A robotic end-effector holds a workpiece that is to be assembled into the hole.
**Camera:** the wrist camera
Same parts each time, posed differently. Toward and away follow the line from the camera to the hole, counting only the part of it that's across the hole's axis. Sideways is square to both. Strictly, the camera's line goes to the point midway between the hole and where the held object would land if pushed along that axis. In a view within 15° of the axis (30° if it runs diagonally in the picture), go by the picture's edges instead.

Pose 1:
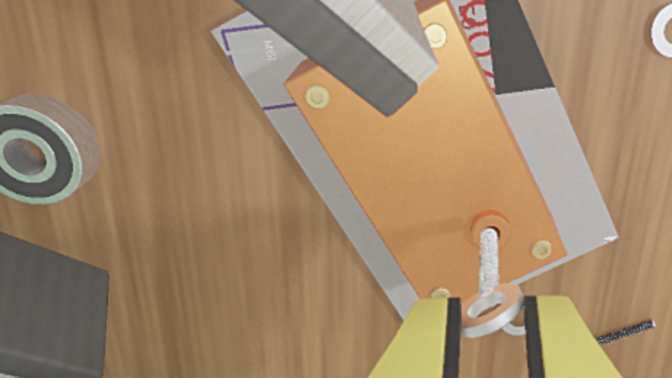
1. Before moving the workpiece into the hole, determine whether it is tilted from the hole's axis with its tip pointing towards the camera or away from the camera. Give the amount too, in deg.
Away, 4 degrees
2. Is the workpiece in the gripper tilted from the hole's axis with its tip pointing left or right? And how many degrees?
Right, 4 degrees
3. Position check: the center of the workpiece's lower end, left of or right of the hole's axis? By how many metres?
Left, 0.0007 m
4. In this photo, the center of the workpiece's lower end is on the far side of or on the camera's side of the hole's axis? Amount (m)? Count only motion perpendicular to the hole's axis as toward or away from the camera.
Camera's side, 0.0036 m

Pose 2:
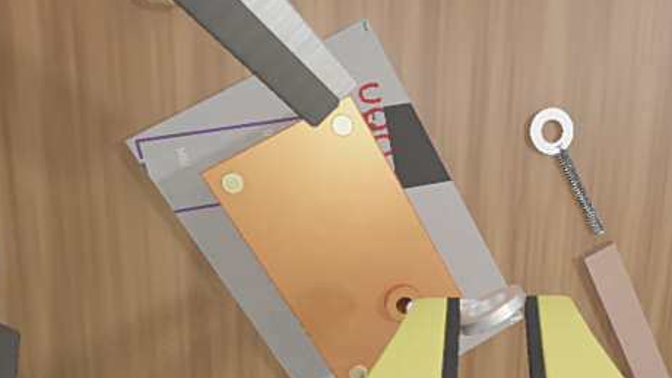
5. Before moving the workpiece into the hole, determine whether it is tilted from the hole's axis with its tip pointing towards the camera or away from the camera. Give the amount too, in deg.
Away, 7 degrees
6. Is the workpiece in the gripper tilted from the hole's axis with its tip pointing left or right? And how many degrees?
Left, 19 degrees
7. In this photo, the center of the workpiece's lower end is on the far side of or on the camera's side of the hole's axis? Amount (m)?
Camera's side, 0.0041 m

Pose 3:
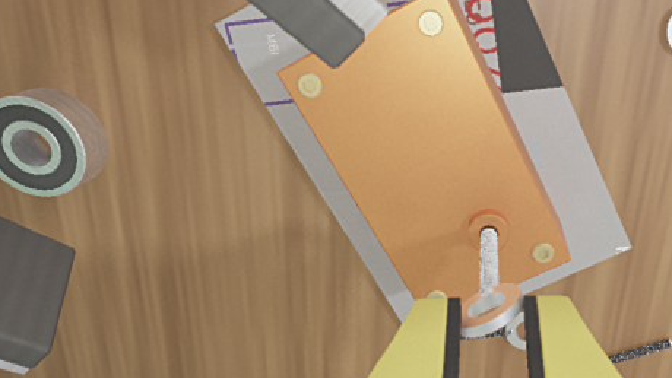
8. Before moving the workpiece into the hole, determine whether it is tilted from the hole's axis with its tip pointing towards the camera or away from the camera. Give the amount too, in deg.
0 degrees
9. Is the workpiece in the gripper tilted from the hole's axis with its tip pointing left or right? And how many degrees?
0 degrees
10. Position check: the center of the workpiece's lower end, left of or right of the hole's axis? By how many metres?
0.0000 m
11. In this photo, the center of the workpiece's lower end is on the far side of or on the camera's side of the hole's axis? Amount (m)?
0.0000 m

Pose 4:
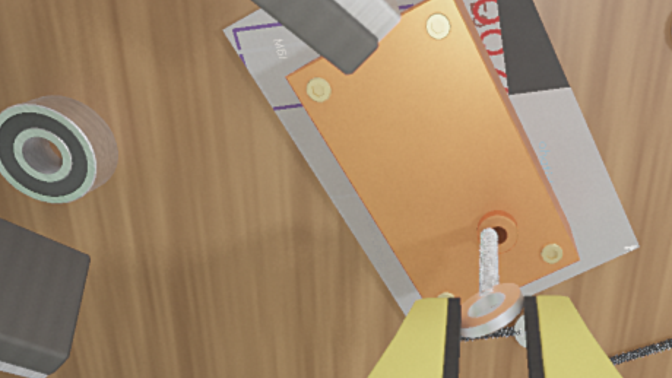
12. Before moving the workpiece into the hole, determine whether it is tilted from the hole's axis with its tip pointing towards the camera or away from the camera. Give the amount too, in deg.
0 degrees
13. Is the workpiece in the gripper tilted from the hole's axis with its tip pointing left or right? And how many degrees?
0 degrees
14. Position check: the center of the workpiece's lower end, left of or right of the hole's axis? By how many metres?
Left, 0.0021 m
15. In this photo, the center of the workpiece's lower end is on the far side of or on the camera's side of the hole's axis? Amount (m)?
Camera's side, 0.0006 m

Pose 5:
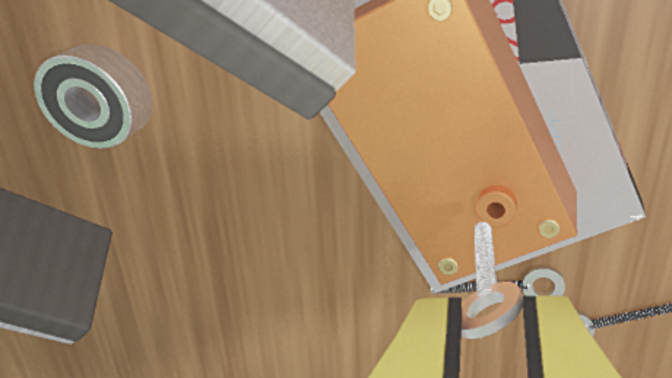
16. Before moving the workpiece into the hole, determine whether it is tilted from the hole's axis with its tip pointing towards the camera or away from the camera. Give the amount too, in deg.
Away, 7 degrees
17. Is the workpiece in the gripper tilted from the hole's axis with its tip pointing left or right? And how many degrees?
Left, 7 degrees
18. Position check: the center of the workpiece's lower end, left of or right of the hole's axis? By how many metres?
Left, 0.0022 m
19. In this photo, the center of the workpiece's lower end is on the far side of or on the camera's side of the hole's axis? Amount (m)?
Camera's side, 0.0001 m

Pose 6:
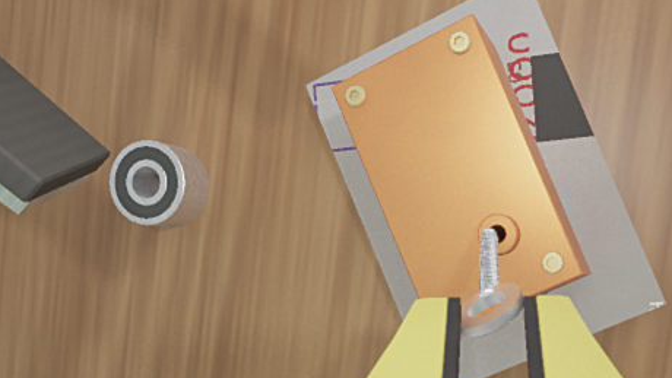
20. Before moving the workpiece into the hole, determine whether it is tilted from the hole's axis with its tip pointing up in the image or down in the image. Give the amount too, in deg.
Up, 24 degrees
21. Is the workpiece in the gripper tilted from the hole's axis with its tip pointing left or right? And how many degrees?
Left, 12 degrees
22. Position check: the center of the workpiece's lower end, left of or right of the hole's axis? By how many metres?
Left, 0.0015 m
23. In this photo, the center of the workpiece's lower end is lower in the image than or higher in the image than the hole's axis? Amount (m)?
Lower, 0.0005 m

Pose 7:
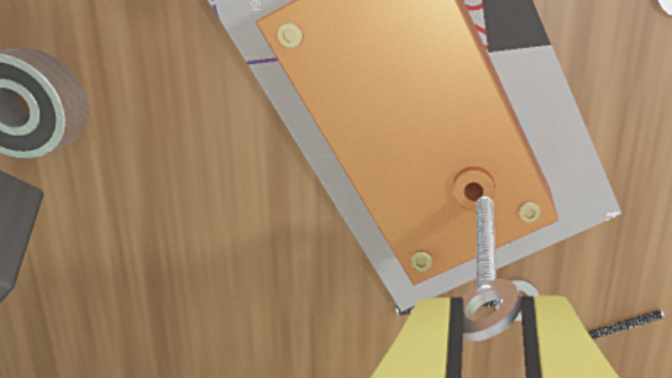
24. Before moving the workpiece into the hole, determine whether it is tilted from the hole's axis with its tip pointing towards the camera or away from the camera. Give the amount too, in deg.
Towards, 13 degrees
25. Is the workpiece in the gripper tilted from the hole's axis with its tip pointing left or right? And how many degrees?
Left, 1 degree
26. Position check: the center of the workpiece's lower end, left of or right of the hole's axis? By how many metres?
Right, 0.0026 m
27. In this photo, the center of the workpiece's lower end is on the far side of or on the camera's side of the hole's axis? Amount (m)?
Far side, 0.0016 m

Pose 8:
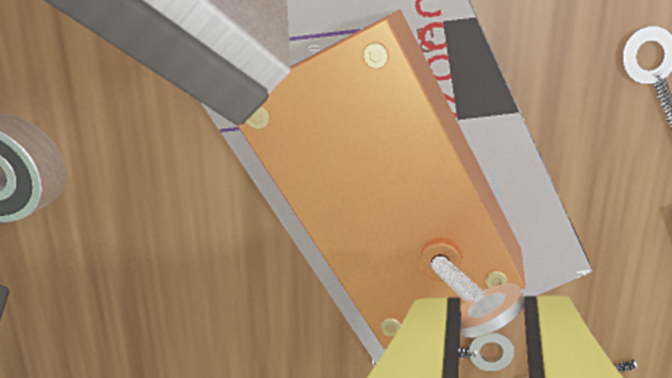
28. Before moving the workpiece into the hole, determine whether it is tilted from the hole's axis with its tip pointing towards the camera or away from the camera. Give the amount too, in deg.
Away, 13 degrees
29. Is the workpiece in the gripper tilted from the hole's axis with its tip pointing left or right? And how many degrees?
Left, 16 degrees
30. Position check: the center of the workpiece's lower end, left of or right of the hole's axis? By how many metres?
Left, 0.0002 m
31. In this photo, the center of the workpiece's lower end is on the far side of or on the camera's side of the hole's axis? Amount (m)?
0.0000 m
